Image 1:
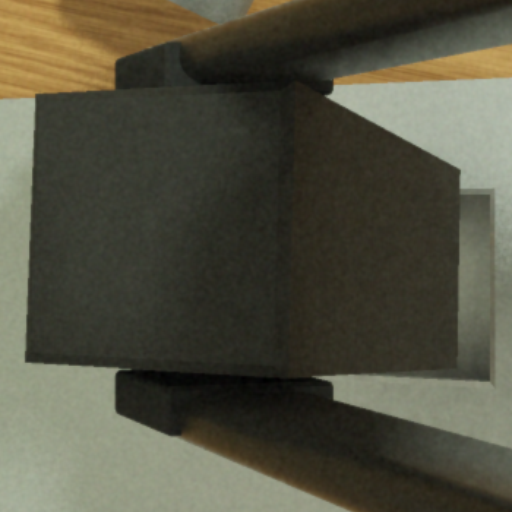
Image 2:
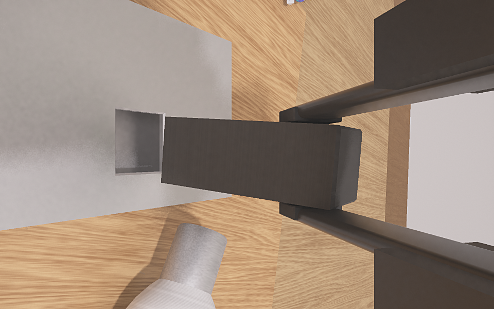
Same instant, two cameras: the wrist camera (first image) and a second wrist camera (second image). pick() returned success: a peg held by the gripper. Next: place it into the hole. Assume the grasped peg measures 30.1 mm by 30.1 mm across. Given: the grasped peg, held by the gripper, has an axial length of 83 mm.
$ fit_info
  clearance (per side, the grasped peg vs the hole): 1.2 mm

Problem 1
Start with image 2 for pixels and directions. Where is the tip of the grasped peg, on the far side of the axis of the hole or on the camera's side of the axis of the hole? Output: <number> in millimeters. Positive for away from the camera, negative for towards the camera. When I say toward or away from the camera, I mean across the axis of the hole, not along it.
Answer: -2
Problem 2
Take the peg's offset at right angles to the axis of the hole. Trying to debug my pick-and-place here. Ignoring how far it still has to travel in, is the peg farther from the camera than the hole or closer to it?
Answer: Closer
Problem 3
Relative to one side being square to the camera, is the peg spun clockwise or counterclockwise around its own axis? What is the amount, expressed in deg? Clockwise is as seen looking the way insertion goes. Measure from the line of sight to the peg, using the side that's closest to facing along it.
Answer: counterclockwise, 3.2°
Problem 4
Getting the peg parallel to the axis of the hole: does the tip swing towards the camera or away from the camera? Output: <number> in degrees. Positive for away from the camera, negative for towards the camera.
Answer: 2.4
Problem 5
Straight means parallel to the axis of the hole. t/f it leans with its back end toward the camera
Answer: false
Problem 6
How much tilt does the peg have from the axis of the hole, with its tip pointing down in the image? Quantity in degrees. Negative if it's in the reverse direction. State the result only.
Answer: -5.0
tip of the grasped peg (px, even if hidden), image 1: [361, 267]
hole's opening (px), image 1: [393, 286]
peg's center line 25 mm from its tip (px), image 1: [314, 258]
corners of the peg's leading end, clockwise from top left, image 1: [279, 180], [453, 178], [450, 360], [274, 351]
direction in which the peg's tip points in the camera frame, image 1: [0.49, 0.09, 0.87]
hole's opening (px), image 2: [141, 142]
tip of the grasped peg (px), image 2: [182, 149]
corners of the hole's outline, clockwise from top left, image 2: [116, 108], [164, 114], [164, 171], [116, 173]
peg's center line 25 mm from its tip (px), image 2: [225, 154]
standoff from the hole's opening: 31 mm
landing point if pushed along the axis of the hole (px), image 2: [140, 150]
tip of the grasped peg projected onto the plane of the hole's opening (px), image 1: [400, 261]
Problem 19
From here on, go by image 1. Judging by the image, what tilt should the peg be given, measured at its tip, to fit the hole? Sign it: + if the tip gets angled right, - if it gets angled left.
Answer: -2.6°
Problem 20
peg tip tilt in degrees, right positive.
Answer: 2.6
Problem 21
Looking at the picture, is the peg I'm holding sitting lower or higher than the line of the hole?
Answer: higher
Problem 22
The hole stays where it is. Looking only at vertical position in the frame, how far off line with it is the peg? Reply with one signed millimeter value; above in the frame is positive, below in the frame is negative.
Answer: +4 mm
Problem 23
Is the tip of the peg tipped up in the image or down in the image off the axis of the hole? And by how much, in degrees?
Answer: down, 4.9°
